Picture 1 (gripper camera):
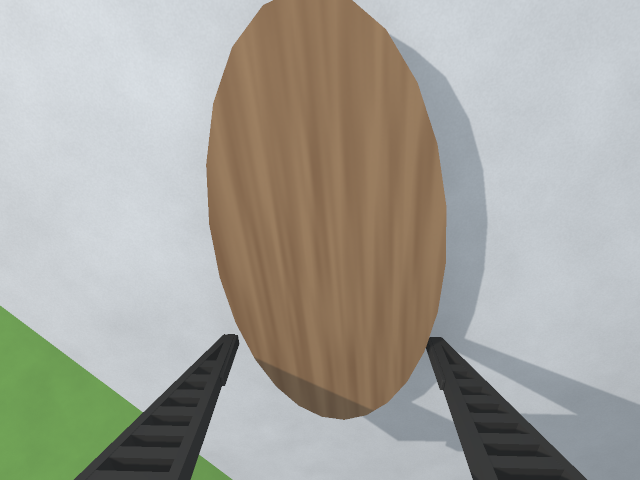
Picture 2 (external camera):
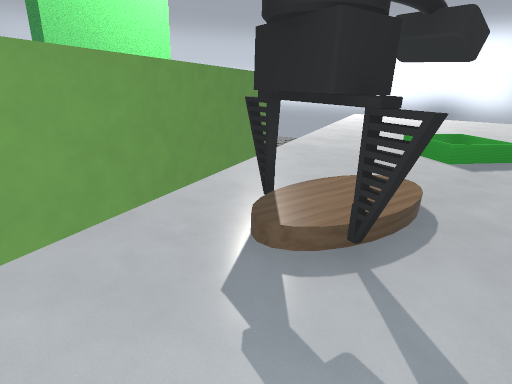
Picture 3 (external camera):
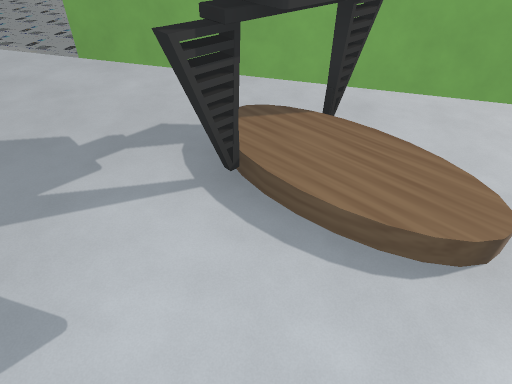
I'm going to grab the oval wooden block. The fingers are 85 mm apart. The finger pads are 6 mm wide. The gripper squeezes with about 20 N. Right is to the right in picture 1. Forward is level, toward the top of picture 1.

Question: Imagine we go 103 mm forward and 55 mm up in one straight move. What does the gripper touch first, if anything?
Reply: Nothing
